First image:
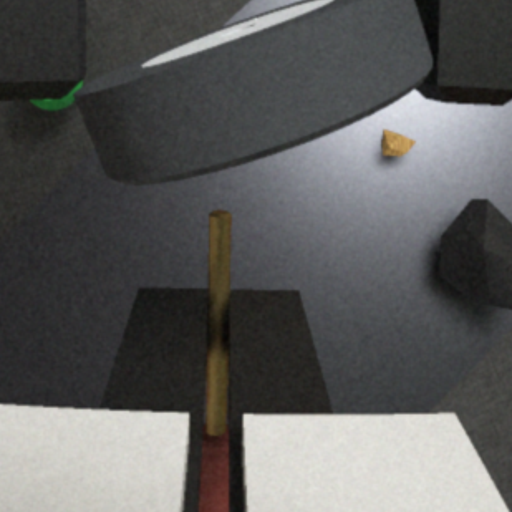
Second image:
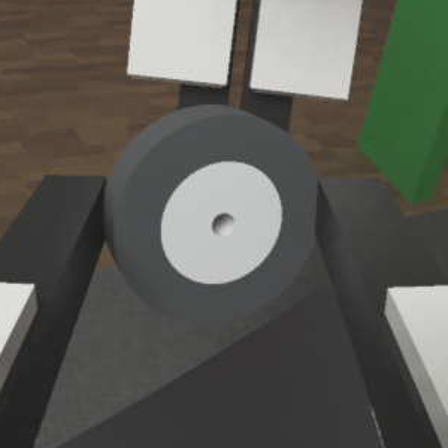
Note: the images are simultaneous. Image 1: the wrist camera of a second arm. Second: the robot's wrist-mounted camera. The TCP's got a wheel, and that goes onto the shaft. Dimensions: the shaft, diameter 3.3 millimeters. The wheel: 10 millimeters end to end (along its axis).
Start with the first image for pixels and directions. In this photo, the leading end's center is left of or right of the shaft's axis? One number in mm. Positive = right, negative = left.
5.6
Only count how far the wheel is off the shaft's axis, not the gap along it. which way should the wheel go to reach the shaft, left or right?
left
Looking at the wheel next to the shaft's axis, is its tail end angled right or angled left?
Left
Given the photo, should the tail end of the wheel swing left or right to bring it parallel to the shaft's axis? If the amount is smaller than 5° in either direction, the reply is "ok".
Right
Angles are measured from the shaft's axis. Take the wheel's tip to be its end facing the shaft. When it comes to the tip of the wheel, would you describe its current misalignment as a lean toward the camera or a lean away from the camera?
Away
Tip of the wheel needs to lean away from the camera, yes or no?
No
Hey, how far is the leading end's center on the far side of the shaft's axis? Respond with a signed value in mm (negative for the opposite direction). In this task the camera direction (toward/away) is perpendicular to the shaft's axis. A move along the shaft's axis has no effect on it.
-25.0
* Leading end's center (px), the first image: (268, 116)
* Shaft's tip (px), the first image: (220, 212)
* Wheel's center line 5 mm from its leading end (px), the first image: (252, 72)
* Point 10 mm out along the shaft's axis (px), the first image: (221, 143)
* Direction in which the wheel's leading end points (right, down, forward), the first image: [0.35, 0.89, 0.30]
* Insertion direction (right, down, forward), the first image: [-0.01, 0.96, 0.29]
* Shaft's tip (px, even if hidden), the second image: (214, 292)
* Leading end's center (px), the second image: (202, 206)
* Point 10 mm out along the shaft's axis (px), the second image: (214, 314)
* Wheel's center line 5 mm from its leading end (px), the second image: (213, 215)
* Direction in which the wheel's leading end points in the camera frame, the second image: [-0.35, -0.22, 0.91]
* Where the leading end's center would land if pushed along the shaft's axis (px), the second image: (204, 177)
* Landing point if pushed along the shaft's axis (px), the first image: (263, 270)
